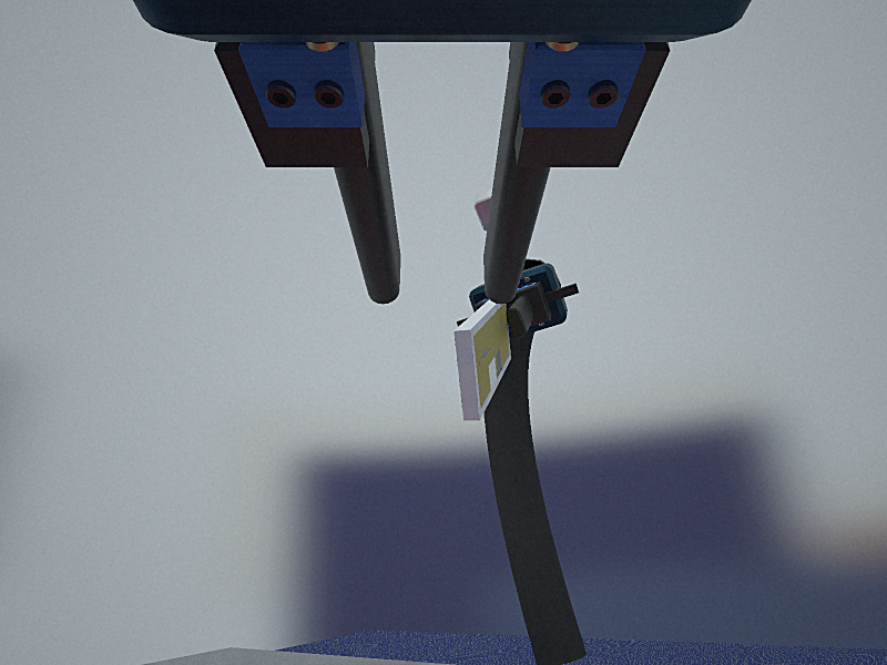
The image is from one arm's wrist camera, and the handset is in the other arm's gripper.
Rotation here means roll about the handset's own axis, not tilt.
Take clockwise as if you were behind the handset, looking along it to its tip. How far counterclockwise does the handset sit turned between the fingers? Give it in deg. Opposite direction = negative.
14
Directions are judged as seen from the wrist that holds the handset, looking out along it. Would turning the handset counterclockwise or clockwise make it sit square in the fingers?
Clockwise
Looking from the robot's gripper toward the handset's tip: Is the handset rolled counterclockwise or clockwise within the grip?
Counterclockwise
